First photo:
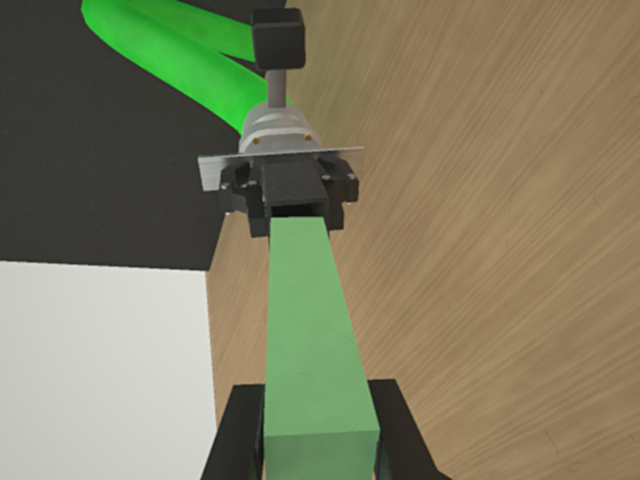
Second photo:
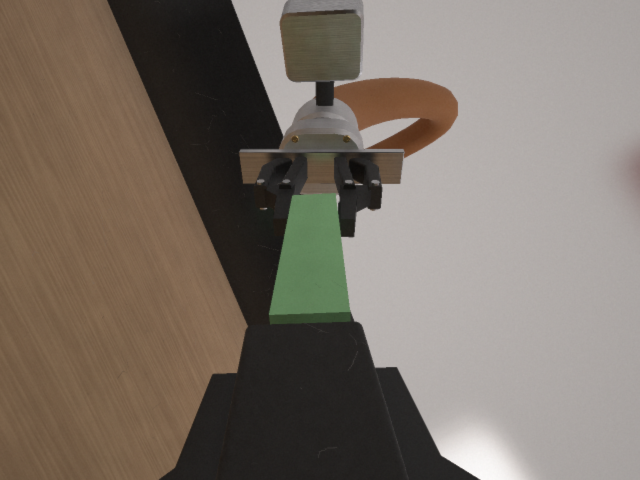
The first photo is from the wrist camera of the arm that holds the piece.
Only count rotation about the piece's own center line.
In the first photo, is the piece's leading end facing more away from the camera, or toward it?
away
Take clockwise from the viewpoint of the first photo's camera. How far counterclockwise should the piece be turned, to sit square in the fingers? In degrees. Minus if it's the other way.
3
